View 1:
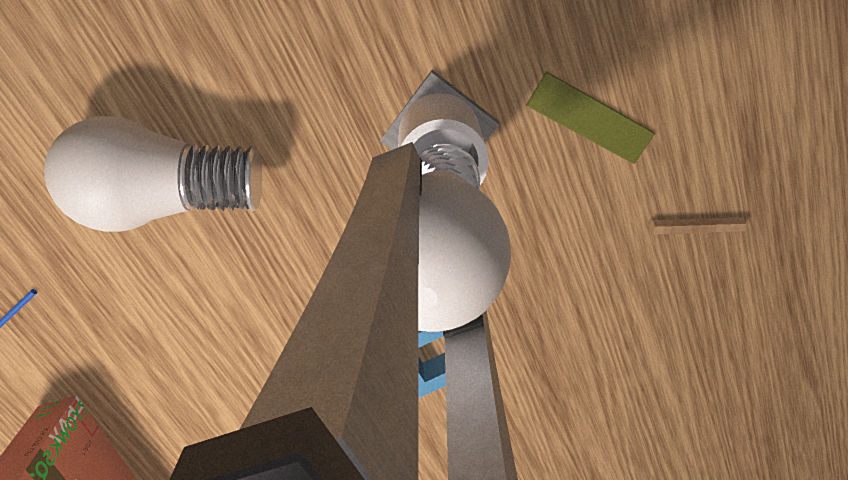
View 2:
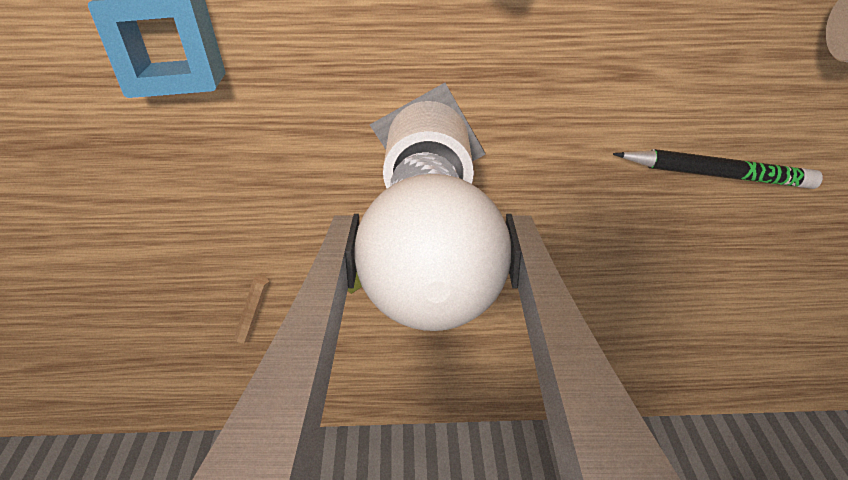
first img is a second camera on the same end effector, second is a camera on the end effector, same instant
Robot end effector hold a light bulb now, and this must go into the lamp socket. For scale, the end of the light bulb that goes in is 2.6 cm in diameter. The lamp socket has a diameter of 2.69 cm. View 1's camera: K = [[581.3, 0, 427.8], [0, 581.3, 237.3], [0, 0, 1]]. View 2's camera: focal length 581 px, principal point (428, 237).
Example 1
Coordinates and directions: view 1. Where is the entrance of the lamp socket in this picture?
(442, 163)

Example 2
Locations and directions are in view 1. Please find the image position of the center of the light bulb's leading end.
(445, 176)

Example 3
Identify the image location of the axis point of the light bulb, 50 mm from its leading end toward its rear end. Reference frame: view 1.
(433, 245)

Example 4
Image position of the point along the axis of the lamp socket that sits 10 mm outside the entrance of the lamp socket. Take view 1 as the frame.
(444, 174)

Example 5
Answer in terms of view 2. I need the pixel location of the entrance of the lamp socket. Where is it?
(428, 174)

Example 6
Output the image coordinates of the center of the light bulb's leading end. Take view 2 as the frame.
(424, 184)

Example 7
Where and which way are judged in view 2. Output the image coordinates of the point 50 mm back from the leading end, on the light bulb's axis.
(432, 245)

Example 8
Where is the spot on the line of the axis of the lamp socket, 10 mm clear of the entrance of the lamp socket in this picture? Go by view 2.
(428, 186)

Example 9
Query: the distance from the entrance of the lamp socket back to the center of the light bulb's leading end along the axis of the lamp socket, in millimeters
9.2 mm

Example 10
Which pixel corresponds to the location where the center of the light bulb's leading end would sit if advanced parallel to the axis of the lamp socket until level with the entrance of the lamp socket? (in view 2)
(424, 173)

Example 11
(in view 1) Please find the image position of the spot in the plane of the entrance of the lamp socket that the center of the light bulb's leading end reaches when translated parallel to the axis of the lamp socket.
(443, 166)

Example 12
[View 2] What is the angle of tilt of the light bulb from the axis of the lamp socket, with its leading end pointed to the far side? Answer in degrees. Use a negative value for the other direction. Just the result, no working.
6

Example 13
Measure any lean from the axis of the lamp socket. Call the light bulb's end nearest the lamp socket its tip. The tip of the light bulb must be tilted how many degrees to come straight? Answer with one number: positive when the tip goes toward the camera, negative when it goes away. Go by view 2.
+6°

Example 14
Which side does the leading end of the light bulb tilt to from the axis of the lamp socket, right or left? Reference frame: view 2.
Left

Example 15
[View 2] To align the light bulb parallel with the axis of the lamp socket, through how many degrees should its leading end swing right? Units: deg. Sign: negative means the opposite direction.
3

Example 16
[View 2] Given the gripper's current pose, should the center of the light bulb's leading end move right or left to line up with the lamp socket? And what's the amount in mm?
Right, 1.3 mm

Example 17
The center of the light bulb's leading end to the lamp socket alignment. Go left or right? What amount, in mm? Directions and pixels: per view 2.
Right, 1.3 mm

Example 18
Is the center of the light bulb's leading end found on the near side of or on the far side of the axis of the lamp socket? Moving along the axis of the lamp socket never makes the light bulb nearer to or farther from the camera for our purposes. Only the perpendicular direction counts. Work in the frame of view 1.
Far side

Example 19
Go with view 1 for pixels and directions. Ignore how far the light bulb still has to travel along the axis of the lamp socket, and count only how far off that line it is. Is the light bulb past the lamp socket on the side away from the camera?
Yes
